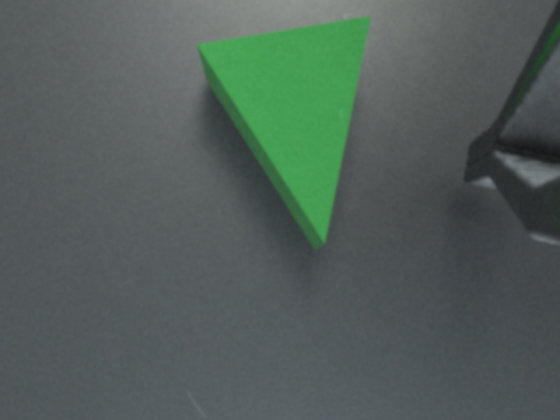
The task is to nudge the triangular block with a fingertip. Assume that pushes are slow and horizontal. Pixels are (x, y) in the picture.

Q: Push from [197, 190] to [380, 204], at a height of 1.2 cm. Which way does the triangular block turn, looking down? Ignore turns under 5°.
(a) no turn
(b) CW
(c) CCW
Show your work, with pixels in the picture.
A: In the picture, it goes mostly right.
The center of mass is at [294, 113].
The push's line passes below the center of mass.
Pushing right, below the center of mass, turns it counterclockwise.
Answer: c
